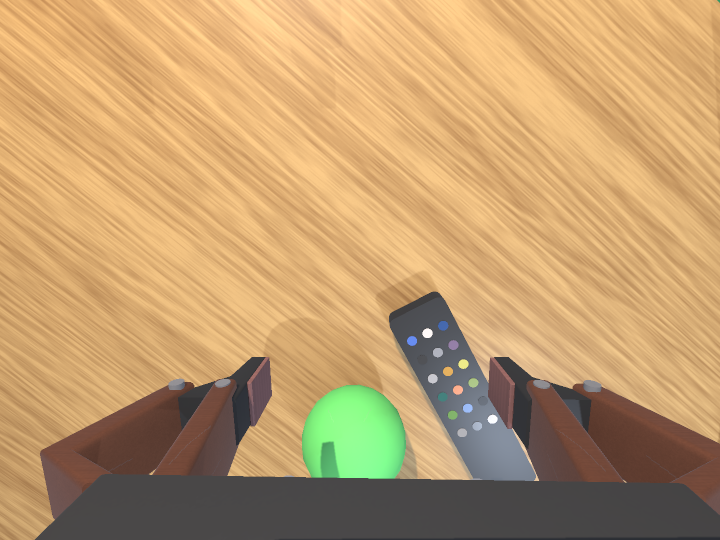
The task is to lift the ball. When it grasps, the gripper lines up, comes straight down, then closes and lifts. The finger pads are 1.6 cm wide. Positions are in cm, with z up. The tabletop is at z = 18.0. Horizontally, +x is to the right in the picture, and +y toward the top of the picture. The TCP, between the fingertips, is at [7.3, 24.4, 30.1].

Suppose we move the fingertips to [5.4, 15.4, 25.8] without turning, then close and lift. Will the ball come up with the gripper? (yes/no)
no
